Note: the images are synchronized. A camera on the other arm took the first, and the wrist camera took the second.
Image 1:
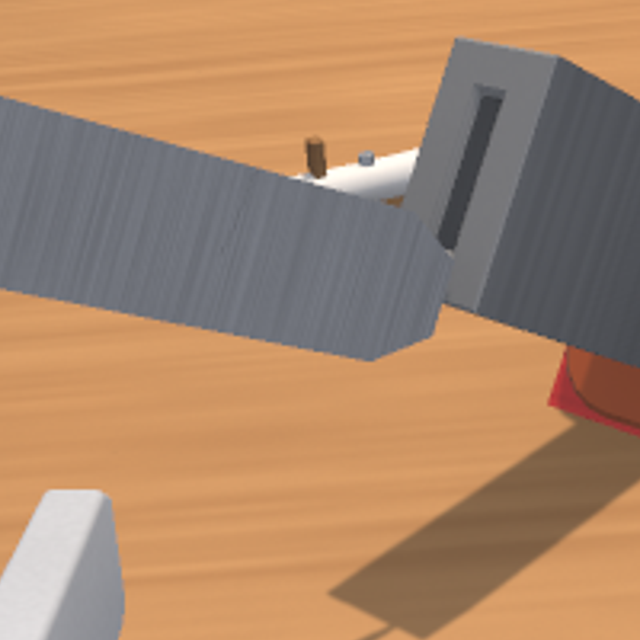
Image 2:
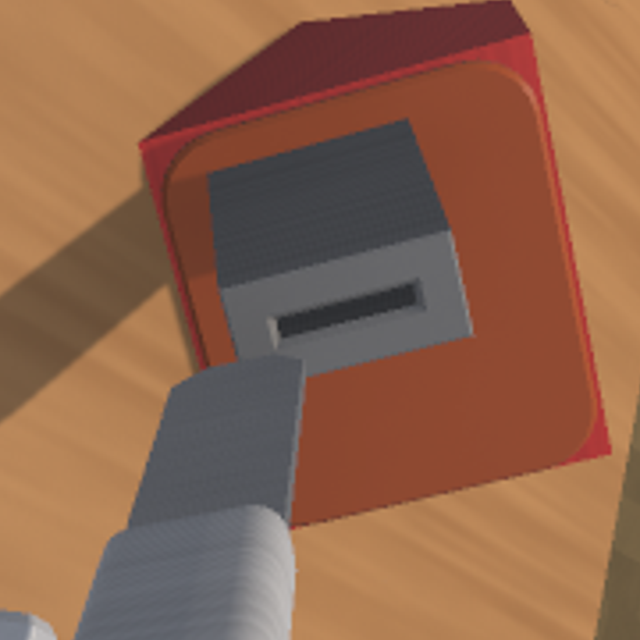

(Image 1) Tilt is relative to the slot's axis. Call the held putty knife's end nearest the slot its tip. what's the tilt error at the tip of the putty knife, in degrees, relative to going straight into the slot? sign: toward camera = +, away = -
+9°
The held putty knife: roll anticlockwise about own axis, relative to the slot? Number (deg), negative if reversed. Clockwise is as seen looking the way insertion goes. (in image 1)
-1
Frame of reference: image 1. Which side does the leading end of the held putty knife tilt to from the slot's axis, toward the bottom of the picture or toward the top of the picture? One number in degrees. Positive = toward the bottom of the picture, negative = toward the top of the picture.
-4
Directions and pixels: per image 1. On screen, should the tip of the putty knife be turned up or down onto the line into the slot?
down
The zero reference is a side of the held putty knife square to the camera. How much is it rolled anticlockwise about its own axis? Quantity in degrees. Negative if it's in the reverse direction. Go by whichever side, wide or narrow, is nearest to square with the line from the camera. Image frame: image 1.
-4
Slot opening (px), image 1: (463, 170)
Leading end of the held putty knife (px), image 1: (440, 298)
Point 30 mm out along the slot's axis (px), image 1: (285, 93)
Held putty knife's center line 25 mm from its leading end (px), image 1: (260, 255)
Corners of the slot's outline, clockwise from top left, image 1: (477, 92), (497, 96), (448, 249), (429, 244)
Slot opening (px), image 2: (346, 314)
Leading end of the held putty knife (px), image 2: (241, 364)
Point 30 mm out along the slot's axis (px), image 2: (369, 411)
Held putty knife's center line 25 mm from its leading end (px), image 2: (229, 418)
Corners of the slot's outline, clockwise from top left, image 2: (274, 321), (413, 285), (418, 306), (280, 342)
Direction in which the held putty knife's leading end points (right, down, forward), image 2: [0.20, -0.34, 0.92]
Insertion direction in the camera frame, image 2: [0.09, -0.47, 0.88]
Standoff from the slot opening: 0.6 mm
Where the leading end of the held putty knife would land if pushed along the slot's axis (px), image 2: (241, 362)
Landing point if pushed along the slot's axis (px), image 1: (443, 299)
